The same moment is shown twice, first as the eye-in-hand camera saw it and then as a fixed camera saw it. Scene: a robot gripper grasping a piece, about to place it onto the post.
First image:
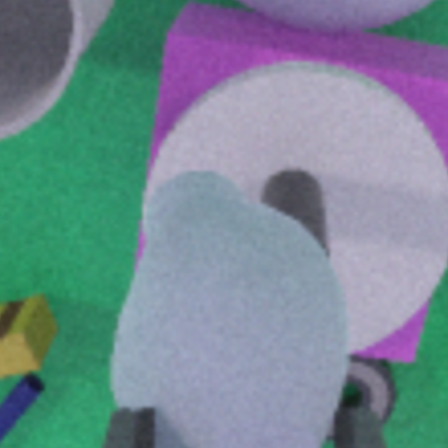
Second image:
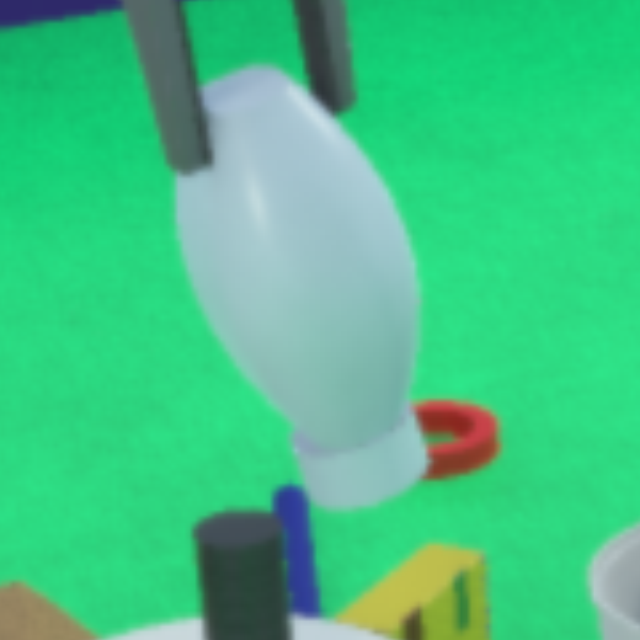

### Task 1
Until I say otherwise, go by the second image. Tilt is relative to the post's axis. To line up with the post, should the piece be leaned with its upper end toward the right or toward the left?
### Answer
Its upper end should be leaned toward the right.
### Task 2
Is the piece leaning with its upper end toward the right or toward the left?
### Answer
Its upper end is leaning toward the left.
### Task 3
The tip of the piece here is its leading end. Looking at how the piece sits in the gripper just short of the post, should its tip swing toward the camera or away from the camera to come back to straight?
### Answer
Its tip should swing 2° toward the camera.
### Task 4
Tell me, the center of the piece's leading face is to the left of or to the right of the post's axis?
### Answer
right
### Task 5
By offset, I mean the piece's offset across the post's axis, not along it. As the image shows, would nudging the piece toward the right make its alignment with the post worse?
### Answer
Yes
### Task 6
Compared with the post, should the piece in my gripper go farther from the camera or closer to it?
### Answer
It should go closer to the camera.
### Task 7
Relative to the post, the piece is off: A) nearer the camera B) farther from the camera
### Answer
B
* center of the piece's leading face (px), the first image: [197, 218]
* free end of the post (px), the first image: [293, 262]
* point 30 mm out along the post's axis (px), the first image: [294, 325]
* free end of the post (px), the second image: [237, 527]
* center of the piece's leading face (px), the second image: [368, 477]
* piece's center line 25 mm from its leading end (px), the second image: [330, 361]
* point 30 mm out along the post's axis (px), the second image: [223, 379]
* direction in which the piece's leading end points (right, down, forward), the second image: [0.31, 0.85, 0.43]
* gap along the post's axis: 6.4 mm
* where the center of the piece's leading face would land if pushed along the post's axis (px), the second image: [370, 508]
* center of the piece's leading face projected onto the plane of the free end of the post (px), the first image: [199, 207]
